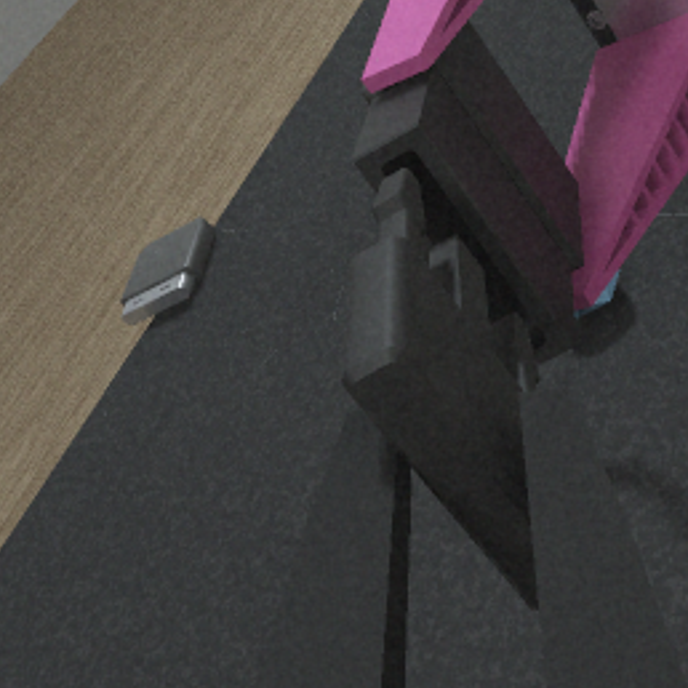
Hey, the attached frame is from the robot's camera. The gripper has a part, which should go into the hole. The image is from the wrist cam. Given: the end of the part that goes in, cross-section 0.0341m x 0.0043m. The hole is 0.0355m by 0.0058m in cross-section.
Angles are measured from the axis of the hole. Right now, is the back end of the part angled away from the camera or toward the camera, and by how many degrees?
Away from the camera, 1.9 degrees
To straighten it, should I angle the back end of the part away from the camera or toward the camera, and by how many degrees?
Toward the camera, 1.9 degrees
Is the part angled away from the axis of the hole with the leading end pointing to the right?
No
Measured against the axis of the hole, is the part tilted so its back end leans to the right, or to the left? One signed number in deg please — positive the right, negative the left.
6.7
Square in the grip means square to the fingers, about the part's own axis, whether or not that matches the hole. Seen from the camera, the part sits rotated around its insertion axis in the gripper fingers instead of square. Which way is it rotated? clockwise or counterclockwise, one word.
counterclockwise
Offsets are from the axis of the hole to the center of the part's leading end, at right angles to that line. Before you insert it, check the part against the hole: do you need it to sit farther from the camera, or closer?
Farther
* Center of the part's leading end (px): (456,257)
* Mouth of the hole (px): (465,256)
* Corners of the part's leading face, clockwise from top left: (378,182), (406,165), (528,327), (502,342)
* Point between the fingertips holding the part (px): (464,429)
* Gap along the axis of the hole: 0.47 cm
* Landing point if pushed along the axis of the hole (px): (458,238)
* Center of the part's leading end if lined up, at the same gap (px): (463,275)
